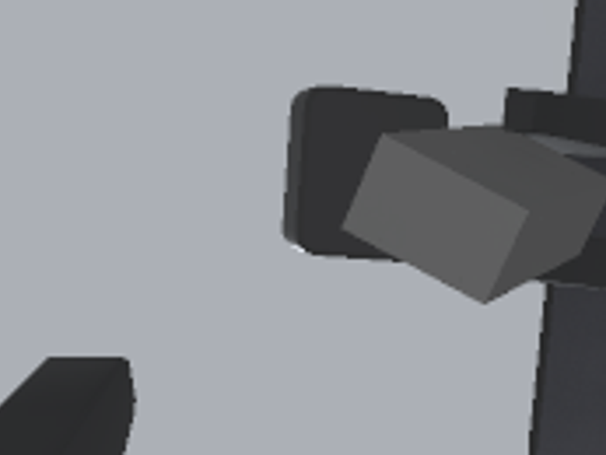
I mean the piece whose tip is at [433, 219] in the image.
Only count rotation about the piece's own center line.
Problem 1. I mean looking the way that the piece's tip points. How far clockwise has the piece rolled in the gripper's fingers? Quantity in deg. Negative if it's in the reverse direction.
-21
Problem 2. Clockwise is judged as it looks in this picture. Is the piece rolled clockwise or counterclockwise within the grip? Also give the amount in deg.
21 degrees clockwise
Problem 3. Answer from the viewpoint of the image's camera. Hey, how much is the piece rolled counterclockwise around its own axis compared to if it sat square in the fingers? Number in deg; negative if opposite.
-21
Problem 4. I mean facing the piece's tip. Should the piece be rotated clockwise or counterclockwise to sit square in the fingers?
Counterclockwise
